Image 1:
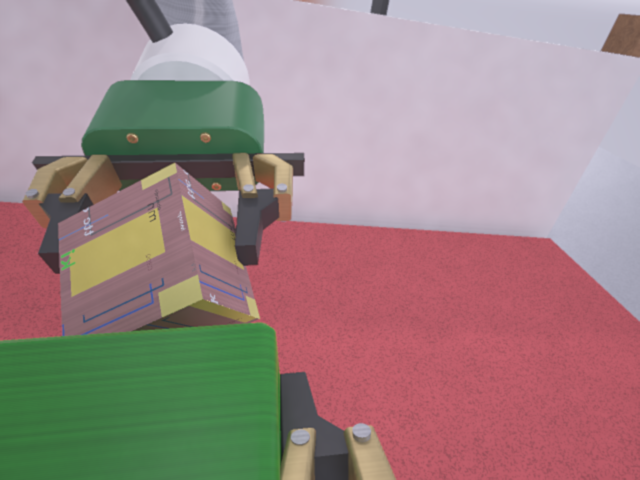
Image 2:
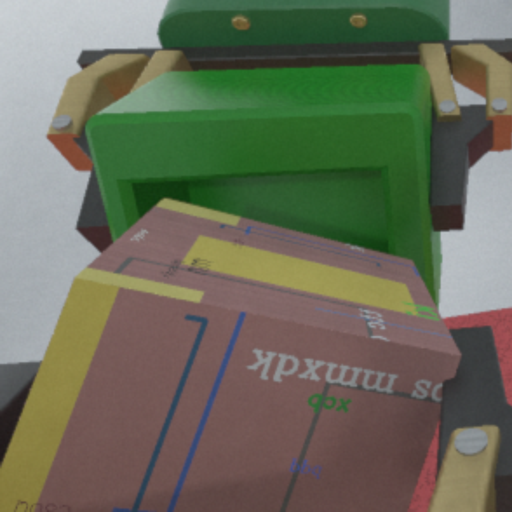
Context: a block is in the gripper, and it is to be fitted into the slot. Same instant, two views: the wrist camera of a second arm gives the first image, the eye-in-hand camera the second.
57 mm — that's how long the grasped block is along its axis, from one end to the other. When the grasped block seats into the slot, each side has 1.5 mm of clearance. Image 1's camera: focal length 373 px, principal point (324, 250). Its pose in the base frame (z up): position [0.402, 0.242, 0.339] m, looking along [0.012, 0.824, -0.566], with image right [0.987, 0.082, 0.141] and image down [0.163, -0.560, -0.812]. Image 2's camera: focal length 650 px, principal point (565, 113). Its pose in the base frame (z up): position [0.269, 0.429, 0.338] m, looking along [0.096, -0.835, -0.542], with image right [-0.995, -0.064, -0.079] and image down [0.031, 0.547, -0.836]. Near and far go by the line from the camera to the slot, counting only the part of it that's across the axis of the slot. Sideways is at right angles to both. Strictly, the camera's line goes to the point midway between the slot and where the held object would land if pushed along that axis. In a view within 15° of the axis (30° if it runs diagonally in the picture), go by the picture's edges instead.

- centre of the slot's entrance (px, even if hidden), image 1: (172, 386)
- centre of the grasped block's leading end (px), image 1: (171, 338)
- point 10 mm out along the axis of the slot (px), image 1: (176, 358)
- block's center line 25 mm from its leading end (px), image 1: (162, 279)
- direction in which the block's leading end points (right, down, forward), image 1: [0.32, 0.86, -0.41]
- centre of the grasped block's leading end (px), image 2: (265, 316)
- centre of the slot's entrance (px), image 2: (269, 258)
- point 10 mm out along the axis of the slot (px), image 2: (257, 280)
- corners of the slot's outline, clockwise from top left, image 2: (127, 186), (380, 173), (394, 321), (163, 340)
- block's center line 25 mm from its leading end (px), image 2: (256, 363)
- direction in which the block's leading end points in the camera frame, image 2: [-0.36, -0.06, 0.93]
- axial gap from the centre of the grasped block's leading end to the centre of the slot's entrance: 20 mm
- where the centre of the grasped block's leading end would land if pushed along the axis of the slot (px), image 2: (288, 268)
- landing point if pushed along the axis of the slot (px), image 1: (162, 391)

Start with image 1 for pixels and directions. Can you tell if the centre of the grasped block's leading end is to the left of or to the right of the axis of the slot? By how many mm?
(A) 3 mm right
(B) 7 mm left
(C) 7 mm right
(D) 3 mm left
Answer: D

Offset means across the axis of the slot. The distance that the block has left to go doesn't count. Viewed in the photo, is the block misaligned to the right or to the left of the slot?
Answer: Left

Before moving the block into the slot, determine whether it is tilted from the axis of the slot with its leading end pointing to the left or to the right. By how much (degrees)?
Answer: 17 degrees right

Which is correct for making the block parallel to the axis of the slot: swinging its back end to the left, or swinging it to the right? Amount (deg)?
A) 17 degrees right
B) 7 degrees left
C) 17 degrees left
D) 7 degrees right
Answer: A

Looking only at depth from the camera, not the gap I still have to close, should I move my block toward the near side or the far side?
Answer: Toward the near side.

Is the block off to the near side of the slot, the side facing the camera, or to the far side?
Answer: far

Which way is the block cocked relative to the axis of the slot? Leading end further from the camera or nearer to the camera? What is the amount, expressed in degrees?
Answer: 10 degrees further

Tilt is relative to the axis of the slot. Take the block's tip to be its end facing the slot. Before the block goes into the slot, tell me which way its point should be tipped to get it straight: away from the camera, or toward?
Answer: Toward

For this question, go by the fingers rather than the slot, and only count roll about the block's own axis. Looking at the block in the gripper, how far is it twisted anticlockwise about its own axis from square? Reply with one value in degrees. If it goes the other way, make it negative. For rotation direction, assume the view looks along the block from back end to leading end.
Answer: -22

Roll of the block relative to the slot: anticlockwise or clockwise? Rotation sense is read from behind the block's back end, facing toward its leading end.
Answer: clockwise

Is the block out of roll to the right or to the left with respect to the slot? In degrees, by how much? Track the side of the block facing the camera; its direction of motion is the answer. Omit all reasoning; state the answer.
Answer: 24 degrees left
